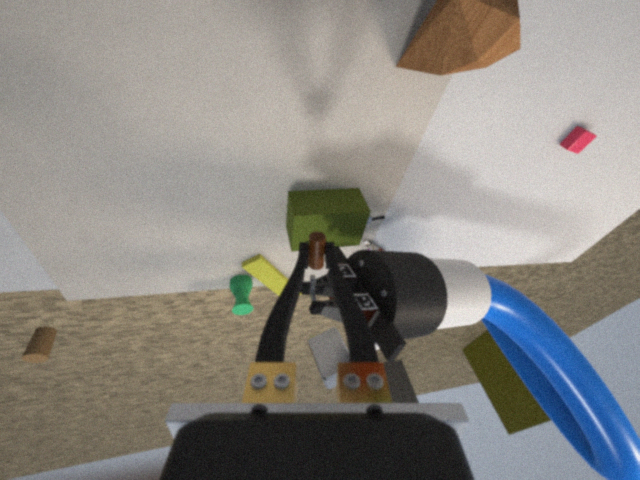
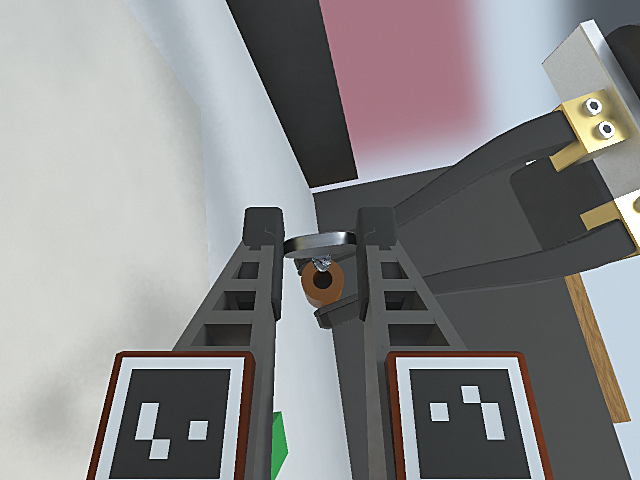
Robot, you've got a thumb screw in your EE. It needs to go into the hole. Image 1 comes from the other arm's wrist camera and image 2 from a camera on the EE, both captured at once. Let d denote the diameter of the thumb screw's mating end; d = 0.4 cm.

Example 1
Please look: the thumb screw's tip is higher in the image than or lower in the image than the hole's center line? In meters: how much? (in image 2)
0.0021 m higher

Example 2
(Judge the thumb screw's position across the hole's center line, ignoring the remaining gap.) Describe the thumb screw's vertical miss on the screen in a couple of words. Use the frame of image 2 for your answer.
Too far up

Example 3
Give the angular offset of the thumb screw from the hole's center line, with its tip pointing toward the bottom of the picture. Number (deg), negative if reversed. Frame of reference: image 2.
-1
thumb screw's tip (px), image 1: [312, 276]
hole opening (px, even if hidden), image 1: [316, 264]
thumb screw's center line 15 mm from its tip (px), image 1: [312, 290]
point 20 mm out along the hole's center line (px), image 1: [315, 285]
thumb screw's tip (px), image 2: [321, 262]
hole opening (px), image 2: [322, 279]
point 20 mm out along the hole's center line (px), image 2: [322, 264]
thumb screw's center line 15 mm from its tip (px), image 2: [320, 250]
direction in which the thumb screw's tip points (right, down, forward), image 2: [0.02, 0.20, 0.98]
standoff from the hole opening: 0.0108 m
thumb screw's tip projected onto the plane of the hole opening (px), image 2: [322, 270]
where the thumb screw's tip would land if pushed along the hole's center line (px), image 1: [313, 265]

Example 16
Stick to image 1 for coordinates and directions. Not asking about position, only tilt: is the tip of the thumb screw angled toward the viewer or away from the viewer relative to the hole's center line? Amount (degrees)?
1° toward
